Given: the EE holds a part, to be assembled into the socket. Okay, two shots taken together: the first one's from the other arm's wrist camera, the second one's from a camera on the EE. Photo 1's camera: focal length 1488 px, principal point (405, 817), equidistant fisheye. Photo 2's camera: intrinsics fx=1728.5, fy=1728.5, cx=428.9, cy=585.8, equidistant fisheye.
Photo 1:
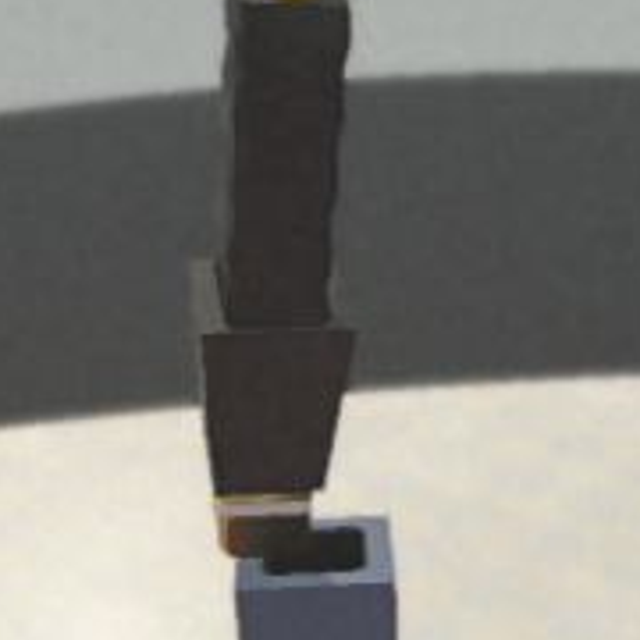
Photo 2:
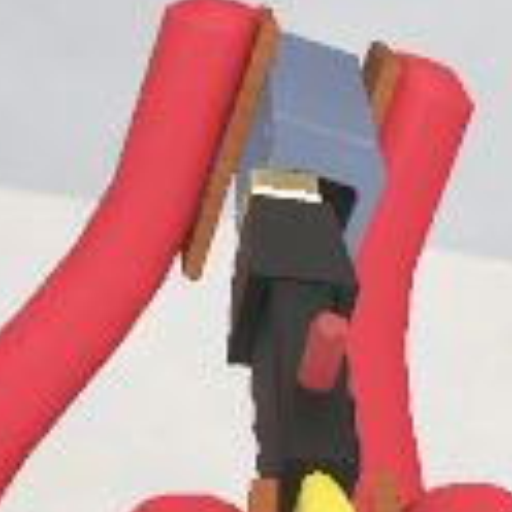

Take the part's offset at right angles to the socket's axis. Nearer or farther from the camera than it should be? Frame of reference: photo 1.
farther
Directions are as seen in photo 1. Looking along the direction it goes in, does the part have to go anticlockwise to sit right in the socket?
No
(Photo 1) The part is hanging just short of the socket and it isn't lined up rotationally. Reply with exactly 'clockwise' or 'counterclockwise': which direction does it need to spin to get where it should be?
clockwise
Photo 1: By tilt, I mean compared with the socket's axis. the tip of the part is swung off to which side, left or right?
left
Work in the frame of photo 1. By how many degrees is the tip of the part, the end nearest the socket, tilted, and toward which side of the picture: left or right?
6° to the left
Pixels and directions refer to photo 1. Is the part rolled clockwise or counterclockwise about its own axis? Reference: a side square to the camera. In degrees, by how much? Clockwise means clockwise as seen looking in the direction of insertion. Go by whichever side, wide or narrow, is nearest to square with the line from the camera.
counterclockwise, 8°
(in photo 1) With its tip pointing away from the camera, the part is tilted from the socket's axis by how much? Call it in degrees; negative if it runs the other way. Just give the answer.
12
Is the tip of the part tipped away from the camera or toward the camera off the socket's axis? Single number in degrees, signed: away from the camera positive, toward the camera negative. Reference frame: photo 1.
12
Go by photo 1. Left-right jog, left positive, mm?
-3.1 mm
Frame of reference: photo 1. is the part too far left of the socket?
yes
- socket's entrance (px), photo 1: (314, 550)
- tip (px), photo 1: (259, 534)
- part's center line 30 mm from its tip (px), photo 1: (285, 25)
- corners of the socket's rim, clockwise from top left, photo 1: (267, 532), (361, 527), (364, 569), (264, 574)
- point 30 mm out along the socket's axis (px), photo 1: (285, 15)
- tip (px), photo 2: (277, 193)
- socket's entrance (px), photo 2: (311, 212)
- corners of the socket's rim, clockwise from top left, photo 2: (289, 169), (358, 191), (332, 253), (265, 233)
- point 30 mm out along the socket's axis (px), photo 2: (336, 407)
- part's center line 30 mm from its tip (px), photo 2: (309, 475)
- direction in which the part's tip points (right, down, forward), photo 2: [-0.13, -0.75, 0.65]
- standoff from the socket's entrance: 0.8 mm
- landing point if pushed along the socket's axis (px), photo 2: (277, 189)
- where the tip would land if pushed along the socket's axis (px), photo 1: (260, 545)
